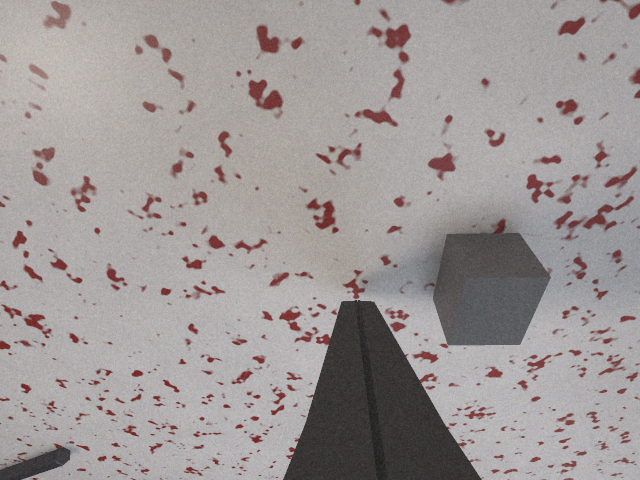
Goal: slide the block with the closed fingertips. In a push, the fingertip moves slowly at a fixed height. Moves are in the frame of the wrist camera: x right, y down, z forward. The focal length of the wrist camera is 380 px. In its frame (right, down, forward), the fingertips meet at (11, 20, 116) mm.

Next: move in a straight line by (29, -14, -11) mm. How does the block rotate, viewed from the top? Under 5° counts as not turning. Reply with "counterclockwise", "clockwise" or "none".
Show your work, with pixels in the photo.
The push goes from (356, 307) to (464, 261).
In the photo, it goes mostly right.
The center of mass is at (483, 289). Projected to the push's height, it's at (481, 285).
The push's line passes above the center of mass.
Pushing right, above the center of mass, turns it clockwise.
Answer: clockwise
